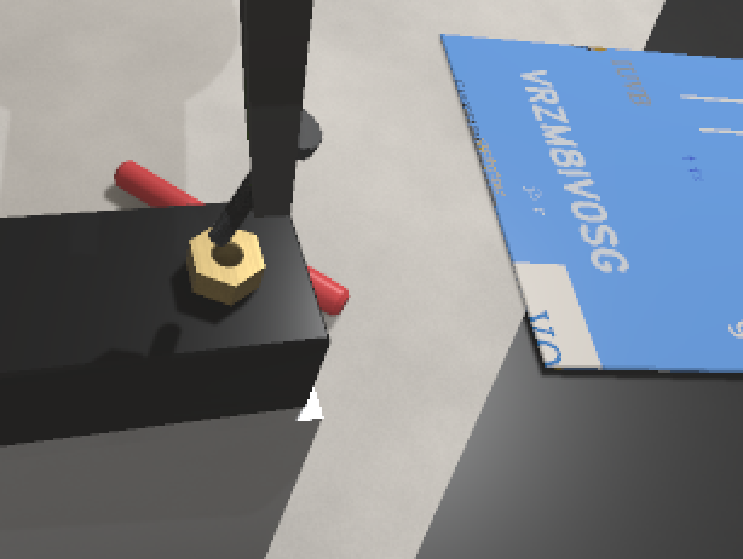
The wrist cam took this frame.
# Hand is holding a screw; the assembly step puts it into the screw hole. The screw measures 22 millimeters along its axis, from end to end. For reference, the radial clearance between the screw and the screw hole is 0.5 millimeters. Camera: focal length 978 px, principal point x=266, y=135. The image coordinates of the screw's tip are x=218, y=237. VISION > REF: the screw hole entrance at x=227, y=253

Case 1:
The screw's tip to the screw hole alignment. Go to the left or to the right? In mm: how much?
1.6 mm right

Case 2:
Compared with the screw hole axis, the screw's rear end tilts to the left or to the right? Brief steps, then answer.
Leading end at x=218, y=237
10 mm back along its center line: x=250, y=190
If it were straight, that would be at x=229, y=186
The difference has a component of 22.2 px to the right
At about 8.14 px/mm, that's 22.2 / 8.14 = 2.7 mm
Its rear end leans asin(2.7 / 10) = 16° that way, so its leading end points to the left
So: Right

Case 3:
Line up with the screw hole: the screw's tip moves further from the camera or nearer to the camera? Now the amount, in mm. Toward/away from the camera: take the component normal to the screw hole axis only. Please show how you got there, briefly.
Leading end at x=218, y=237, screw hole at x=227, y=253
Gap along the axis ≈ 5.9 mm
Pushed straight in, it lands at x=212, y=265
Its miss has a component of 14.8 px nearer to the camera
Scale that way ≈ 5.86 px/mm
Offset = 14.8 / 5.86 = 2.5 mm
So: 2.5 mm further
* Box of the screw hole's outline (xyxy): [212, 241, 242, 265]
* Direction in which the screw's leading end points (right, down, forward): [-0.43, 0.65, 0.62]
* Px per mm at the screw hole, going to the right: 7.4
